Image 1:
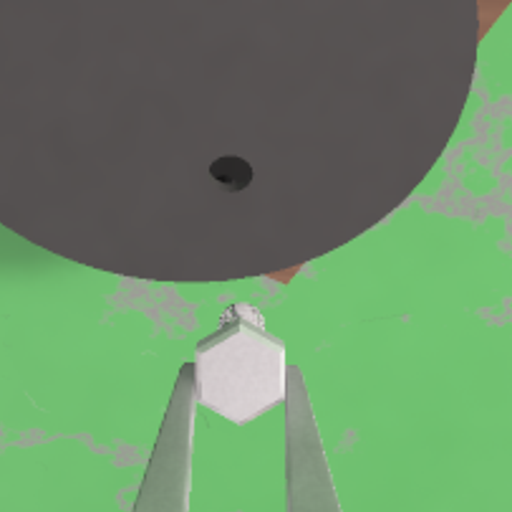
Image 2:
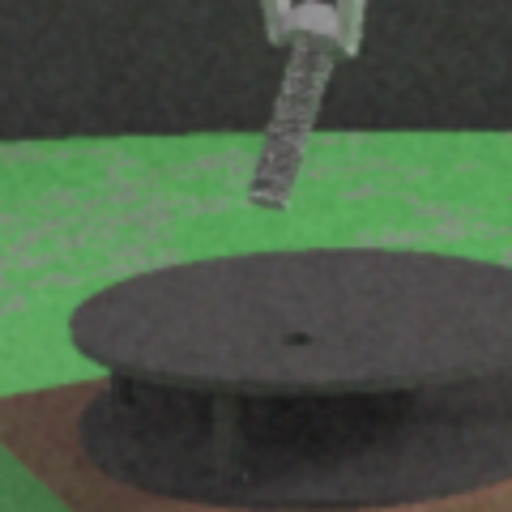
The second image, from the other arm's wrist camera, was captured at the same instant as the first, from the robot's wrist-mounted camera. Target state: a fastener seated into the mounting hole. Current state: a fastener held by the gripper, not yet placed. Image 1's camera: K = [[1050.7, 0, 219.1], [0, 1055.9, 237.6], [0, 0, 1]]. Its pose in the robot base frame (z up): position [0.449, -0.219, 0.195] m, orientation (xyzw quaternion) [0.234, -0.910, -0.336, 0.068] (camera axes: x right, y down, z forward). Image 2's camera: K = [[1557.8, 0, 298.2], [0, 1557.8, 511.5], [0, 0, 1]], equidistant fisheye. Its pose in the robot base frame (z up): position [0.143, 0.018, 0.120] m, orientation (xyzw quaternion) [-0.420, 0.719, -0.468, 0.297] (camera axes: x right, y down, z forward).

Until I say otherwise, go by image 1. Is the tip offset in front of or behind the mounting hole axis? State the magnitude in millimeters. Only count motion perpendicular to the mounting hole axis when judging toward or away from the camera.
behind, 11 mm
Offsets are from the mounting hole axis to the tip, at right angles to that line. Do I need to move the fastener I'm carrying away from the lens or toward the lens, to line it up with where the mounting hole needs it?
I need to move it toward the lens.
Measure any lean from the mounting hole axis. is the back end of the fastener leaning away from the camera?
no
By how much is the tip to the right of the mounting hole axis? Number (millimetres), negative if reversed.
3
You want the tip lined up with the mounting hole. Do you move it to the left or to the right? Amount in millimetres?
left, 3 mm
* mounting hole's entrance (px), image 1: (230, 174)
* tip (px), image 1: (241, 323)
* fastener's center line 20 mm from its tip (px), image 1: (241, 348)
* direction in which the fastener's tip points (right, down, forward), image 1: [0.03, -0.11, 0.99]
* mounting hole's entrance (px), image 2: (293, 339)
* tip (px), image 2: (266, 203)
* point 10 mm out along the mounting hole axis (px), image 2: (291, 288)
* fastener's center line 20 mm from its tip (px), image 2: (297, 103)
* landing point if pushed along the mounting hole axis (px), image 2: (272, 355)
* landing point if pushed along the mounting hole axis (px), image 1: (244, 219)
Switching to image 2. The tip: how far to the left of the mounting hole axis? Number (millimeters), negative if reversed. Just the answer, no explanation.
4
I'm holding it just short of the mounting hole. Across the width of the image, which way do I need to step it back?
To the right.
